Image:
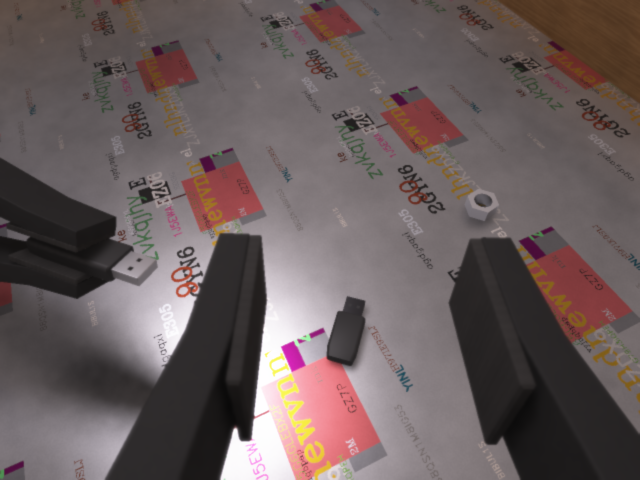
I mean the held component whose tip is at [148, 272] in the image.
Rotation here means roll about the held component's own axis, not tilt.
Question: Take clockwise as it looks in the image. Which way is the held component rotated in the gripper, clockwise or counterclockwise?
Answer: counterclockwise
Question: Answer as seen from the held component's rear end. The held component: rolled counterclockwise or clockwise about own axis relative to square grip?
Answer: clockwise
